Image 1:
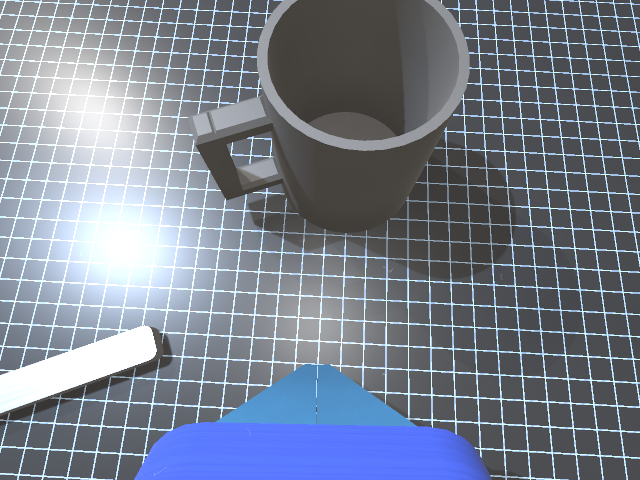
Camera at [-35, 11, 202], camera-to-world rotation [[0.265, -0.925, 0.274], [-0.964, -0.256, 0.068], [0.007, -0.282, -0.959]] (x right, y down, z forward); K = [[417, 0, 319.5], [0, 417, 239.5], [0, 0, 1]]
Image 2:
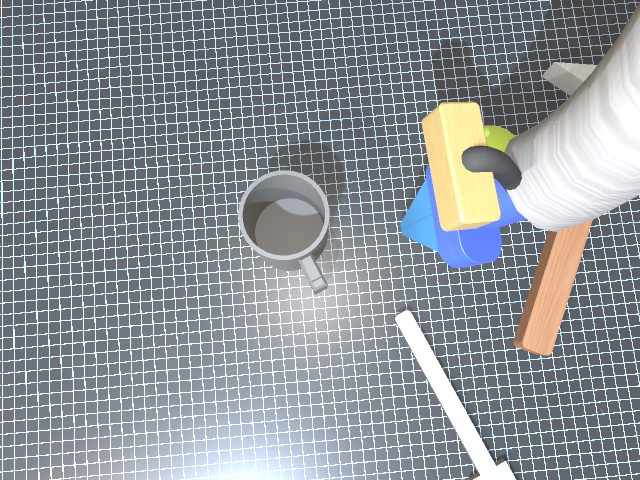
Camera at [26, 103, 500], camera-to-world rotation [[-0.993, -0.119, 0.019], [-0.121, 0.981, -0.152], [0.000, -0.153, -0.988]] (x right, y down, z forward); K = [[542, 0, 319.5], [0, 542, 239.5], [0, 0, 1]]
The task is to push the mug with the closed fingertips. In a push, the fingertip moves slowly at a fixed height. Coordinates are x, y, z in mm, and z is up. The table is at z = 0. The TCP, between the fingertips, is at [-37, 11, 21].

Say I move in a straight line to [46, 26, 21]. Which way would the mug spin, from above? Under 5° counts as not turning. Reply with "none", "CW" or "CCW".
none
